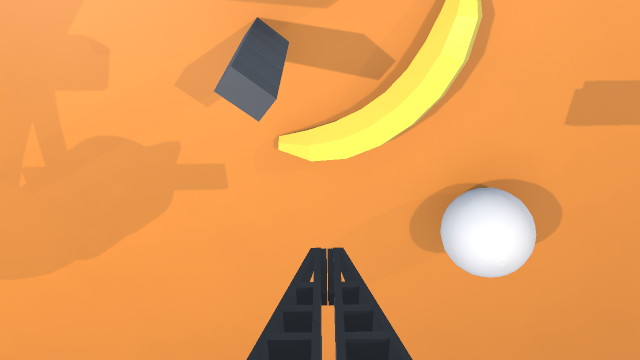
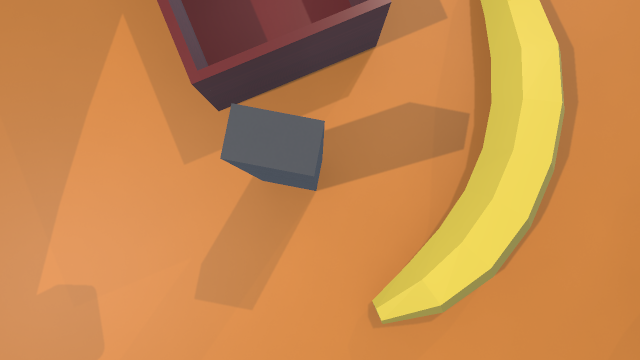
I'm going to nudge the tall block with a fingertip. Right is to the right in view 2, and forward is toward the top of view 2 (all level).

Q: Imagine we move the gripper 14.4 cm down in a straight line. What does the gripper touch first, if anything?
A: Nothing
